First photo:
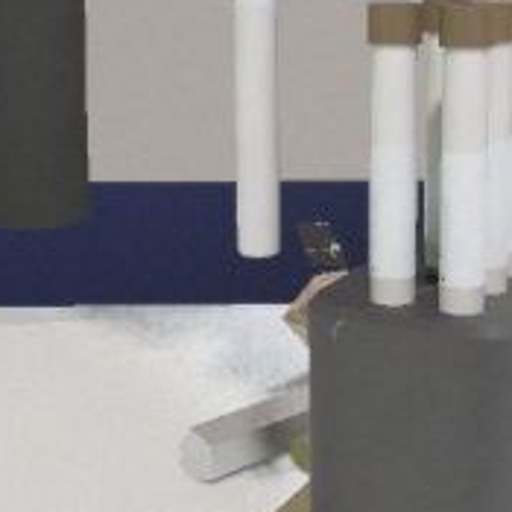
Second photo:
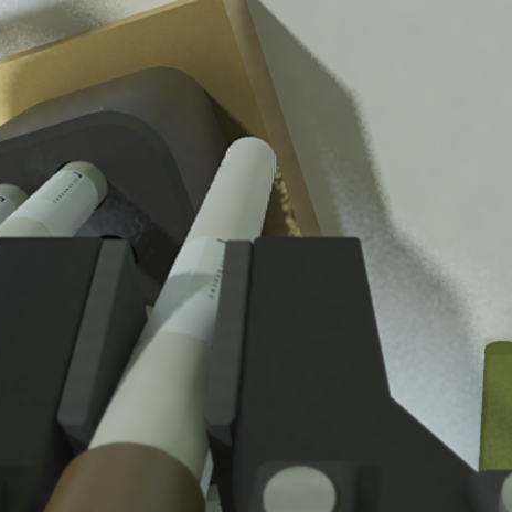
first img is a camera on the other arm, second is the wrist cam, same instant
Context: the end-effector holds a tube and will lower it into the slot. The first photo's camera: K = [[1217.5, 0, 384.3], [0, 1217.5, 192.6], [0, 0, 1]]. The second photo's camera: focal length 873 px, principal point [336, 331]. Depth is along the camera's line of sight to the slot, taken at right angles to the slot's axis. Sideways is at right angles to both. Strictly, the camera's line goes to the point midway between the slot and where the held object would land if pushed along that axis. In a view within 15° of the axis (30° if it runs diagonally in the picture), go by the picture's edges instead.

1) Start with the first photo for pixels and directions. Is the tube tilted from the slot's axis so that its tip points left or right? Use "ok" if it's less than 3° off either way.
ok
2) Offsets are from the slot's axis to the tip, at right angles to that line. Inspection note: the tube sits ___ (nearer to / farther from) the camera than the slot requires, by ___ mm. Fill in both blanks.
Farther from, 3.3 mm
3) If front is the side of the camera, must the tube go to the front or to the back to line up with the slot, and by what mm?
To the front, 3.3 mm.
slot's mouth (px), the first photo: [419, 279]
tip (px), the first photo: [259, 251]
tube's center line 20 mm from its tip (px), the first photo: [257, 153]
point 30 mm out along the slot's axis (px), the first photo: [421, 129]
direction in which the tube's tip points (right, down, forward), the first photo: [0.00, 0.98, 0.21]
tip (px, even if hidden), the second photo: [251, 161]
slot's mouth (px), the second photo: [112, 259]
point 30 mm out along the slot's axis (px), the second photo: [64, 332]
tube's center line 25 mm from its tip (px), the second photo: [235, 207]
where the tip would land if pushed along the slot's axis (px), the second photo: [253, 153]
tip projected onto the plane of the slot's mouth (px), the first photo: [259, 275]
